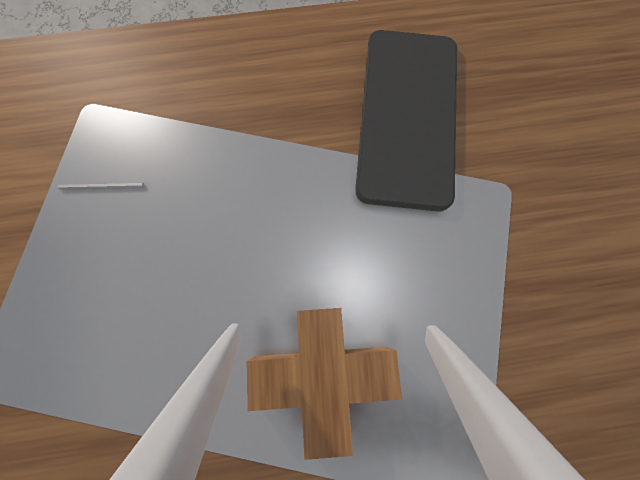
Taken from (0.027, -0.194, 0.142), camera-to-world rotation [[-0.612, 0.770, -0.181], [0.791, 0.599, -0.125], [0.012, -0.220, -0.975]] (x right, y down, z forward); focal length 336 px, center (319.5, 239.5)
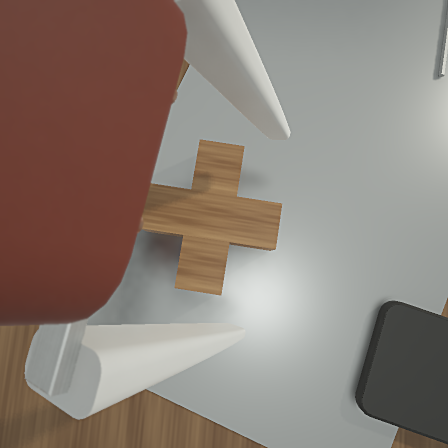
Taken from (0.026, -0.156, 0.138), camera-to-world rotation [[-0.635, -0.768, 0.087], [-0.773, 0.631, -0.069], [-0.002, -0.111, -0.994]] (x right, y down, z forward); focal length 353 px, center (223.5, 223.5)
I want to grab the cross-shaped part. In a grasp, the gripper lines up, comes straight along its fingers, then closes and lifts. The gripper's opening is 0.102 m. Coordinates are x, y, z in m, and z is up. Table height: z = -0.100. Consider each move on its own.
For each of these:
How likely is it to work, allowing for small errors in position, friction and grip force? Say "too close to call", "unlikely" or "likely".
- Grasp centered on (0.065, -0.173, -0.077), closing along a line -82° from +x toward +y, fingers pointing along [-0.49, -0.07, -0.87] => unlikely
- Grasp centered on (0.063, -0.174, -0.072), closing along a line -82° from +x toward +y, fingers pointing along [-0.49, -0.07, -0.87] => unlikely
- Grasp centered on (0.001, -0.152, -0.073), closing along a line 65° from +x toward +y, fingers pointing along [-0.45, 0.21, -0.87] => unlikely
